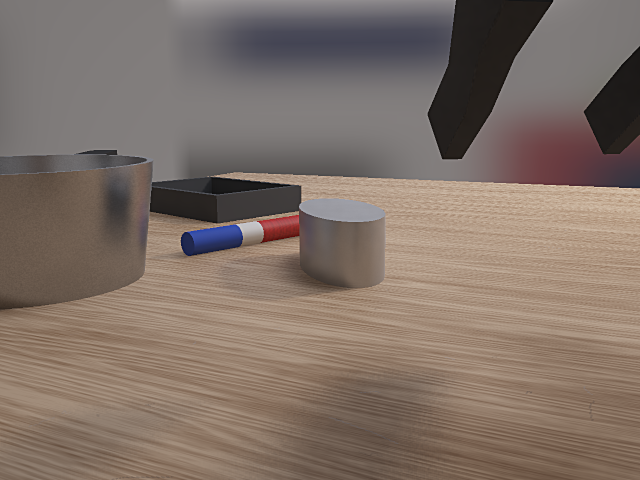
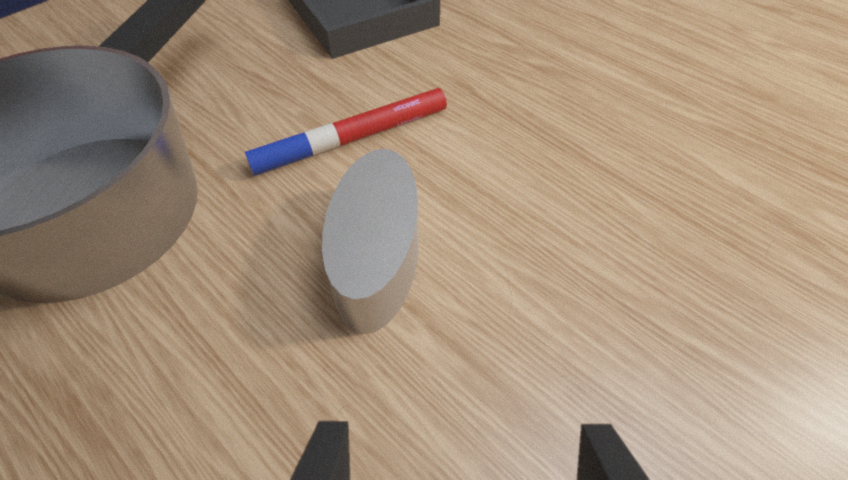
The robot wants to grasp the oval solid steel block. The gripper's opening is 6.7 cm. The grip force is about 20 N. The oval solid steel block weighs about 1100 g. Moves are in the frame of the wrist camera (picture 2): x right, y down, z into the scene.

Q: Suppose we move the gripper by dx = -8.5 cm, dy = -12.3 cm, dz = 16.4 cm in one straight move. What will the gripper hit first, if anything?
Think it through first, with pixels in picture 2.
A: Path of the gripper's tip: [463, 458] to [304, 144]
Height above the table: 8.4 cm to 2.6 cm
After 14.8 cm, a finger hits the oval solid steel block at [415, 227].
Answer: The oval solid steel block
